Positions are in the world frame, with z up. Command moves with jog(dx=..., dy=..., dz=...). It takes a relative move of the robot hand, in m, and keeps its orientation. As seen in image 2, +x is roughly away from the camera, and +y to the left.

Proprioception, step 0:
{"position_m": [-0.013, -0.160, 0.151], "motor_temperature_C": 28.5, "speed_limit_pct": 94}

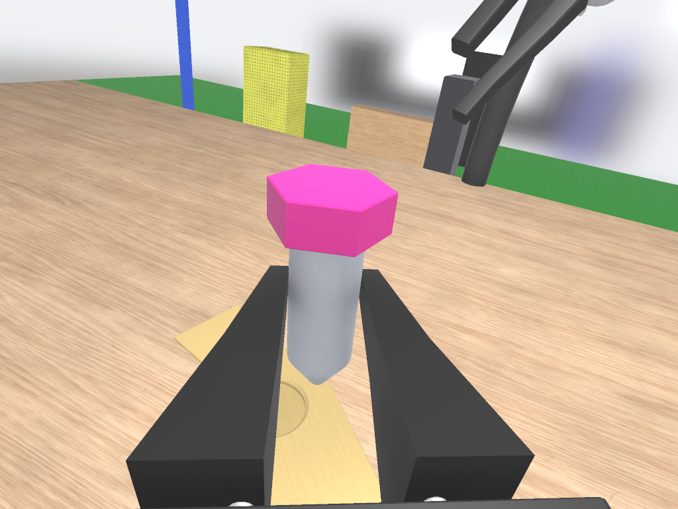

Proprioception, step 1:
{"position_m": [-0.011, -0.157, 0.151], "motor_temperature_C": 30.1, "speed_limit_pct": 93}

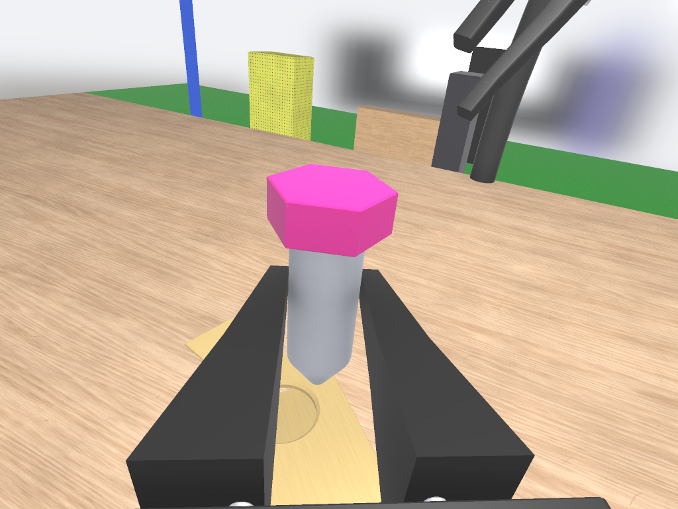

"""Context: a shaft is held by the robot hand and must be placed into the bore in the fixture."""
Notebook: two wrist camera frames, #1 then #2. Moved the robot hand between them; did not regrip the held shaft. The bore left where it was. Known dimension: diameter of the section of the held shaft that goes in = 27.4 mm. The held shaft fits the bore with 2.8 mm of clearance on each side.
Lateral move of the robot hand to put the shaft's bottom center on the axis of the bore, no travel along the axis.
jog(dx=0.003, dy=0.015, dz=0.000)
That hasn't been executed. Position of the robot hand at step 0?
[-0.013, -0.160, 0.151]
